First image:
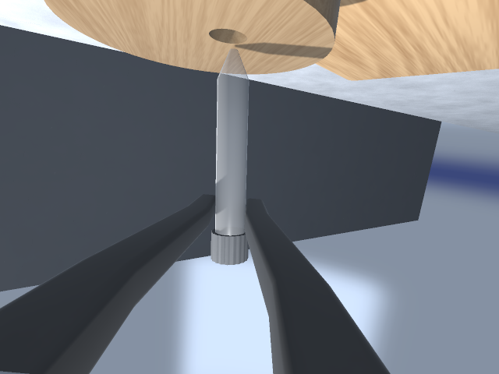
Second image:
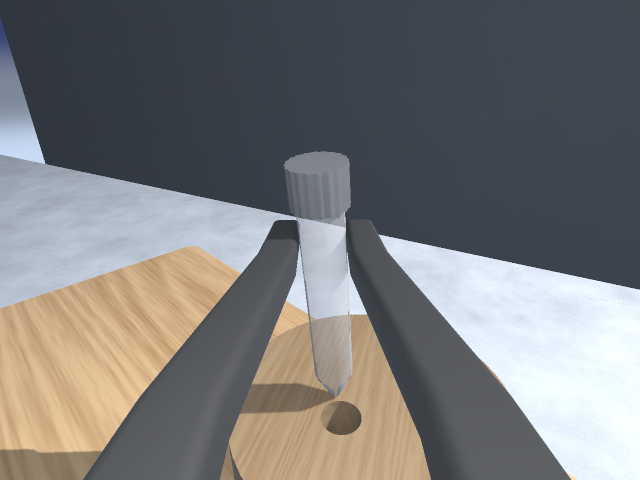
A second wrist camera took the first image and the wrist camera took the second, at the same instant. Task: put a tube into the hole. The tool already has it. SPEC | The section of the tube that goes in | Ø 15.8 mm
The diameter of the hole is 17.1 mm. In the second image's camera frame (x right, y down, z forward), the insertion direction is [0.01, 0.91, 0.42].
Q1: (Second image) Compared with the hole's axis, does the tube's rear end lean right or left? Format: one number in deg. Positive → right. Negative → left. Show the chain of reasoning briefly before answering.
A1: Tip at x=335, y=392
50 mm back along its center line: x=328, y=305
If it were straight, that would be at x=336, y=295
The difference has a component of 7.7 px left
At about 2.63 px/mm, that's 7.7 / 2.63 = 2.9 mm
Its rear end leans asin(2.9 / 50) = 3° that way, so its tip points right
=> -3
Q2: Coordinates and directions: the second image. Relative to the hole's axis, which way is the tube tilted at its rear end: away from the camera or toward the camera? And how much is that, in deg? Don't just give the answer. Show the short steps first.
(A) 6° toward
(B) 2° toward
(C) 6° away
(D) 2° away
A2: If it were straight, the tube would be seen about 44° from end-on
It's seen about 38° from end-on
Its rear end leans 44 - 38 = 6° toward the camera, so its tip points away from the camera
=> A
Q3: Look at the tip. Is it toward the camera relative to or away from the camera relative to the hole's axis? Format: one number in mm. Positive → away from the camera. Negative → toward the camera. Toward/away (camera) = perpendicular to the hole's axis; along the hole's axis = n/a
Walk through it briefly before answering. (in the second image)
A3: The second image: tip at x=335, y=392, hole at x=340, y=417
The first image: tip at x=233, y=50, hole at x=228, y=36
Let g be the gap along the axis, d the offset away from the second image's camera, and s the offset to the right in the second image
s ≈ -2.4 mm
In the second image it looks 9.8 mm out along the axis: 0.66 g + 0.75 d + 0.01 s = 9.8
In the first image it looks 5.5 mm out along the axis: 0.95 g + 0.32 d + 0.02 s = 5.5
Solving: g = 2.0 mm, d = 11.3 mm
=> +11.3
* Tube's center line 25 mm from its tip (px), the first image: x=232, y=102
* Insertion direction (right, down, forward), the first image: [0.09, -0.97, -0.20]
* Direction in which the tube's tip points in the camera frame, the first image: [0.03, -1.00, -0.09]
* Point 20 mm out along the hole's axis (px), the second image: x=341, y=380
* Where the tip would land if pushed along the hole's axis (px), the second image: x=335, y=396
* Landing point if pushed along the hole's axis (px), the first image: x=234, y=45
